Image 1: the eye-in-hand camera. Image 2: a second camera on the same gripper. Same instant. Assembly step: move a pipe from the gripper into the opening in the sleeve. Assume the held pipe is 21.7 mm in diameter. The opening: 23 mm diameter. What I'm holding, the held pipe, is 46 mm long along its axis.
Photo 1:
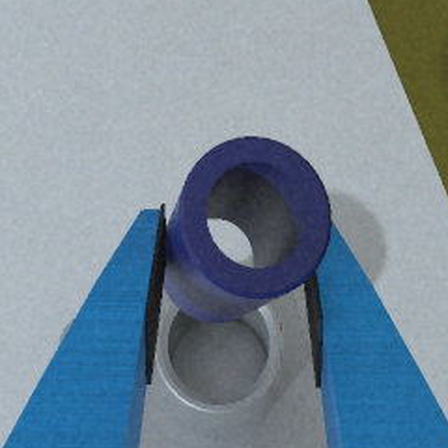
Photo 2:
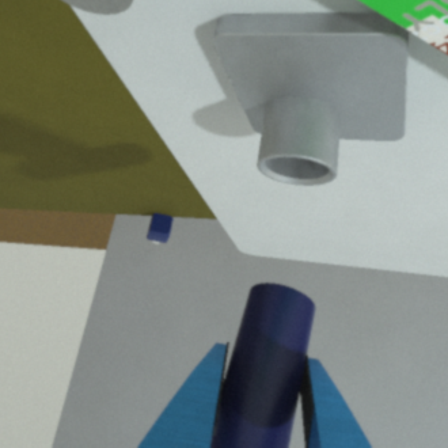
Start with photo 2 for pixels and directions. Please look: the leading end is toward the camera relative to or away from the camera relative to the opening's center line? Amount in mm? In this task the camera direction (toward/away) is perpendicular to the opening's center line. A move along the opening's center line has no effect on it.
0.0 mm
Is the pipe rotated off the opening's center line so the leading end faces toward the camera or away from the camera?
away
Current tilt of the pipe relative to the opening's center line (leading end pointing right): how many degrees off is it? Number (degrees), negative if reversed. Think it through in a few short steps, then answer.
Leading end at (282, 300)
30 mm back along its center line: (257, 403)
If it were straight, that would be at (270, 411)
The difference has a component of 13.0 px left
At about 3.52 px/mm, that's 13.0 / 3.52 = 3.7 mm
Its tail end leans asin(3.7 / 30) = 7° that way, so its leading end points right
=> 7
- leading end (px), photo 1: (215, 258)
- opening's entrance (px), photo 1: (218, 339)
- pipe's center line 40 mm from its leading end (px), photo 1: (250, 220)
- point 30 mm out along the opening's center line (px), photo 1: (216, 286)
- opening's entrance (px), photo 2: (296, 171)
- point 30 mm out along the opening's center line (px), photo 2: (287, 257)
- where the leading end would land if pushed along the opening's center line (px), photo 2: (296, 171)
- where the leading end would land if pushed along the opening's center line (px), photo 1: (218, 339)
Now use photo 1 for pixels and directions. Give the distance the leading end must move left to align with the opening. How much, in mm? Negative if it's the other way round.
0.0
